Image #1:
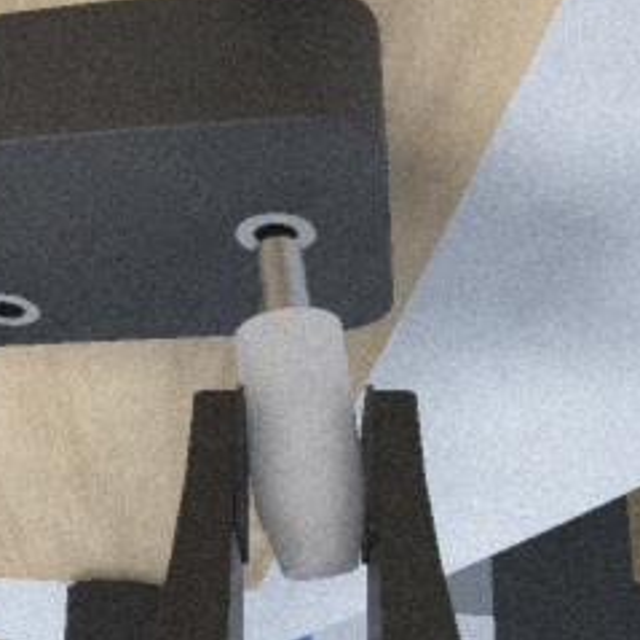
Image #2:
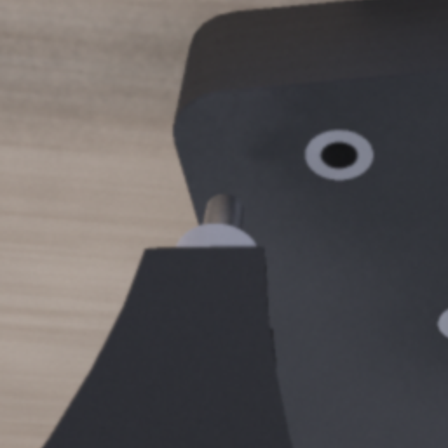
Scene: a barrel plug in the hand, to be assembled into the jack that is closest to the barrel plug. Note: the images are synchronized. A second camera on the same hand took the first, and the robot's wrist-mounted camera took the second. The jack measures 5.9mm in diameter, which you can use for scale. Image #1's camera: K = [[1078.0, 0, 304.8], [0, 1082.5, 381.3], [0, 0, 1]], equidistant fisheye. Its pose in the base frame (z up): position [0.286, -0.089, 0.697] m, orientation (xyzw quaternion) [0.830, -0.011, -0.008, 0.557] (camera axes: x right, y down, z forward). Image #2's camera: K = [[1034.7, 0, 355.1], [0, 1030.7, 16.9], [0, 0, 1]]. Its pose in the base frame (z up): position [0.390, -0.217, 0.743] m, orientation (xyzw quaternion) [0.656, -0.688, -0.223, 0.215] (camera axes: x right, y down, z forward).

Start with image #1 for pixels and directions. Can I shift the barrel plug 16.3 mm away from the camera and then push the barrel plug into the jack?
Not yet. Swing the barrel plug's tail end 7.6 degrees left, pivoting on its tip. Then make that move, and slide it straight in.
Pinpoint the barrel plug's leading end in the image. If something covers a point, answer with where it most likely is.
(275, 243)
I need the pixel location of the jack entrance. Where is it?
(275, 234)
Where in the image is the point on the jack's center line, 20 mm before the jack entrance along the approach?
(273, 377)
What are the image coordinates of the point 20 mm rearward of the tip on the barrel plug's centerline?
(298, 410)
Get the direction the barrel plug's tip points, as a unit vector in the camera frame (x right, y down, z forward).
[-0.13, -0.92, 0.38]
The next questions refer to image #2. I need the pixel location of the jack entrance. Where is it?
(339, 155)
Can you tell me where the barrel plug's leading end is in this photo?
(226, 205)
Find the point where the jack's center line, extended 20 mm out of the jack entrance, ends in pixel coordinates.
(337, 255)
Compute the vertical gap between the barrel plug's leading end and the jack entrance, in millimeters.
10.7
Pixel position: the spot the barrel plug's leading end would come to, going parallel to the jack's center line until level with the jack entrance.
(233, 154)
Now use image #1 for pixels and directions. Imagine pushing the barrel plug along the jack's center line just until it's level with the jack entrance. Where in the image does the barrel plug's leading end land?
(276, 164)
